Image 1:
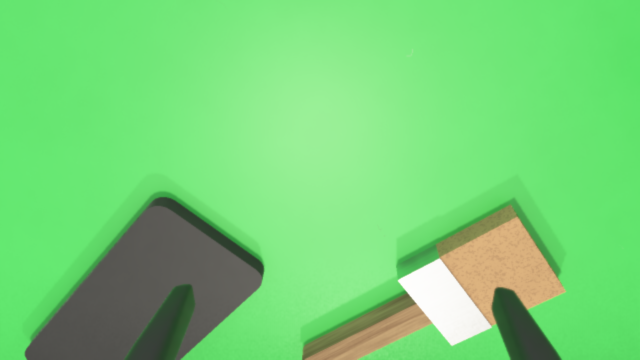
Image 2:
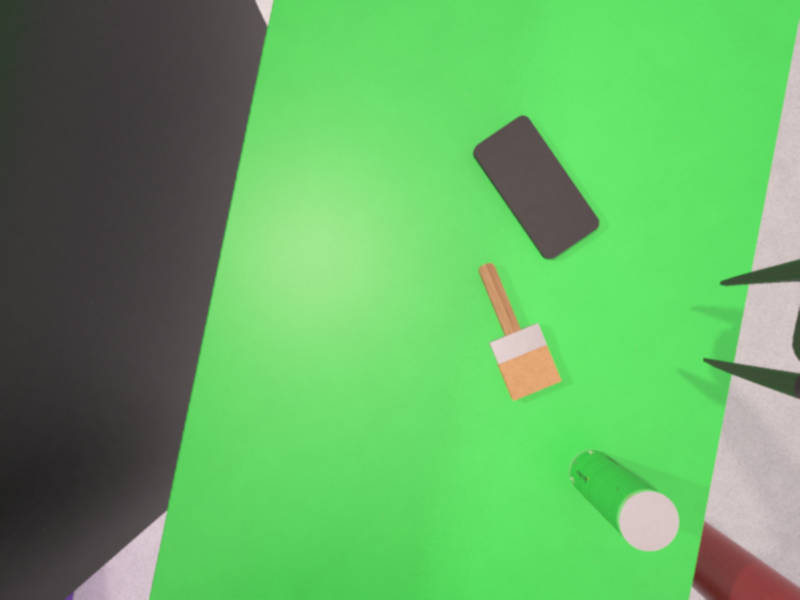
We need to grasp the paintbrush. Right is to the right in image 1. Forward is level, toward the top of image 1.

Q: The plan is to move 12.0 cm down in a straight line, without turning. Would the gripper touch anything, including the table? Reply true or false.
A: false
